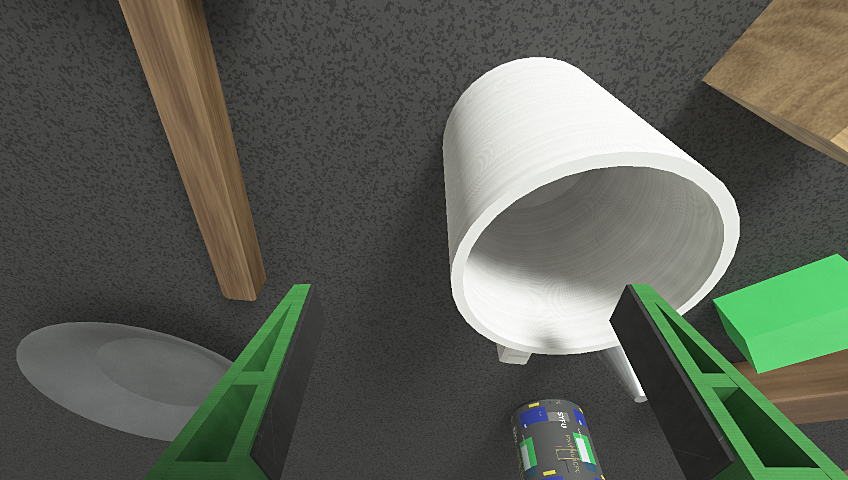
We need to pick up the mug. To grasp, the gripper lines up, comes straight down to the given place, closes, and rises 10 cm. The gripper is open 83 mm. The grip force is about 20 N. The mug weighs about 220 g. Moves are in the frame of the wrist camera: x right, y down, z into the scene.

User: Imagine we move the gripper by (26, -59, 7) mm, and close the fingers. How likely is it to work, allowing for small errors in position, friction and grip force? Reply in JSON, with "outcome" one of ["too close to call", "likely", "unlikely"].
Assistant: {"outcome": "unlikely"}

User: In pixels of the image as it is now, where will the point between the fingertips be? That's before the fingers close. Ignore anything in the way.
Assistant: (551, 102)
